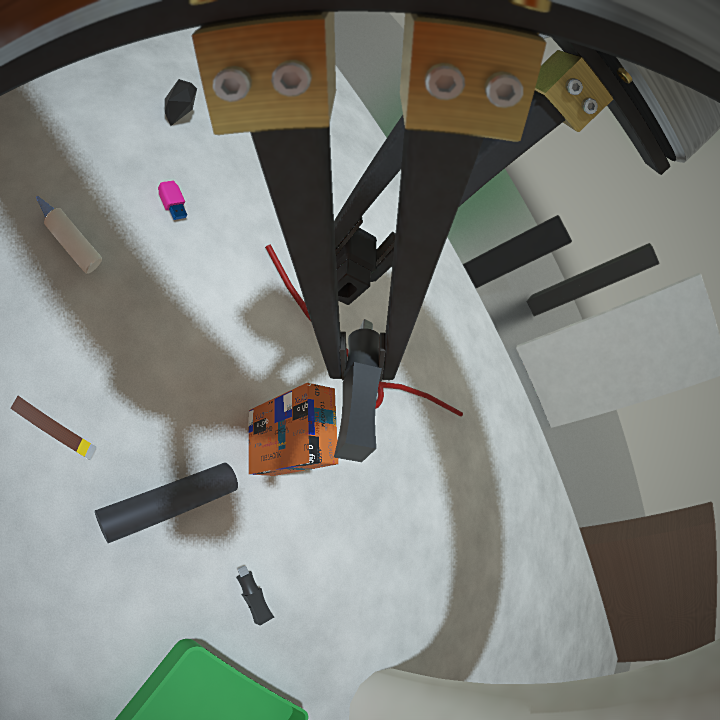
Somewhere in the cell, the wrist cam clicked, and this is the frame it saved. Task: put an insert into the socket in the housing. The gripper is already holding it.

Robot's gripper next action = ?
Turn the insert 19° clockwise, as seen from its back end. Shift the insert 6.7 mm to the left and 6.4 mm toward the viewer. Then slide it straight in.
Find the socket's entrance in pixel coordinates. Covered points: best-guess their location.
(347, 291)
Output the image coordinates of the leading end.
(365, 325)
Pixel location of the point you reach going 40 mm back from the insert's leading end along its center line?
(355, 443)
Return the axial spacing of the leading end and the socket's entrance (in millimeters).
8.4 mm
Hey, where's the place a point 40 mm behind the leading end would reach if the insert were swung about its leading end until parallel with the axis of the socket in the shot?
(359, 444)
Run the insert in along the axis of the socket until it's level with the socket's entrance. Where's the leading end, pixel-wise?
(367, 305)
